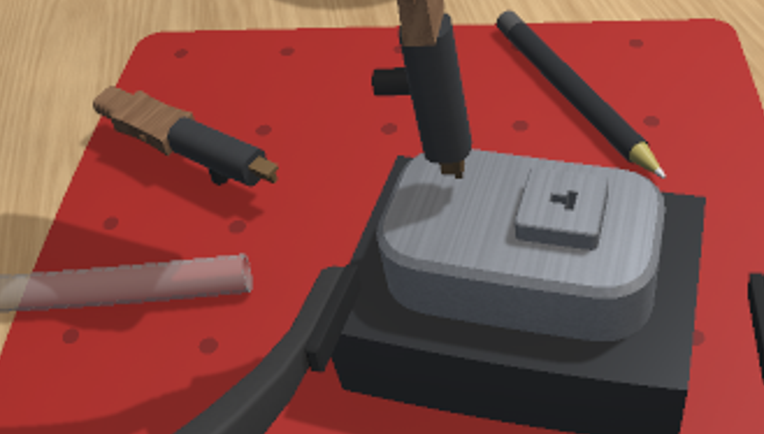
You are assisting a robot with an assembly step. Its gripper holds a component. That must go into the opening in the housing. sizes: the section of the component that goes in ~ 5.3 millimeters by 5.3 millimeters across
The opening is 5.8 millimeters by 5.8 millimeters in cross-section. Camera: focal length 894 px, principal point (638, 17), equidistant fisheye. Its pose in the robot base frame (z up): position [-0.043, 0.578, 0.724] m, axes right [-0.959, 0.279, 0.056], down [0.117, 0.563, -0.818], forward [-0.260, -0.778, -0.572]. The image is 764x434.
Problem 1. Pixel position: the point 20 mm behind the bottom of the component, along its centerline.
(439, 105)
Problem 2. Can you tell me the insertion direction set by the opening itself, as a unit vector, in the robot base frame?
[0.00, 0.00, -1.00]
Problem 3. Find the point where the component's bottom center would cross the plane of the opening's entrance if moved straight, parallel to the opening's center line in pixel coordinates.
(453, 173)
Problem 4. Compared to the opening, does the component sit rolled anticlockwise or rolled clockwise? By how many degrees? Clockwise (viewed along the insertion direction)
Hard to tell from this view: somewhere between 8.0 degrees clockwise and 25.0 degrees anticlockwise. A closer look or another angle would help.
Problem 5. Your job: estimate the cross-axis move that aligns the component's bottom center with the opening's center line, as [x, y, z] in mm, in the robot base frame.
[-23.6, 13.5, 0.0]
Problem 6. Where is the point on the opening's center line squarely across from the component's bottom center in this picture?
(562, 198)
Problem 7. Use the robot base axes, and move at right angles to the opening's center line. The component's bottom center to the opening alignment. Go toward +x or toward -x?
-x
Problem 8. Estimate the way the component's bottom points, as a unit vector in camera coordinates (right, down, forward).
[0.03, 0.85, 0.53]
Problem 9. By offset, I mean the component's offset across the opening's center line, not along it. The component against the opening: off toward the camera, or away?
away
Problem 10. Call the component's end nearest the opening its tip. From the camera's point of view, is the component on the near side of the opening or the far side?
The far side.
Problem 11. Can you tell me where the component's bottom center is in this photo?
(453, 172)
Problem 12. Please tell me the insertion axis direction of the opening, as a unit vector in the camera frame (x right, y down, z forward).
[-0.06, 0.82, 0.57]
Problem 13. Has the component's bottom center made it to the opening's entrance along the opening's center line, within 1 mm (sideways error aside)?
yes
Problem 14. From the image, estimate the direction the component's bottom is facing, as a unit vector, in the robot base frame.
[-0.07, 0.07, -1.00]
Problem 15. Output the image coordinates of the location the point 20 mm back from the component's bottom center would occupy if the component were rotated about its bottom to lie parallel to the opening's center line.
(446, 108)
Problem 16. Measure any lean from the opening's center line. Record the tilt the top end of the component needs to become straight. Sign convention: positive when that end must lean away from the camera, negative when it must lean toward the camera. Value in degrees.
-3.4°
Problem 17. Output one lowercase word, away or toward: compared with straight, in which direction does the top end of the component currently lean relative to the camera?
away
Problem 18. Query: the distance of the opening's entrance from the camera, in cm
20.7 cm
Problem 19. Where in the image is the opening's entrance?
(562, 199)
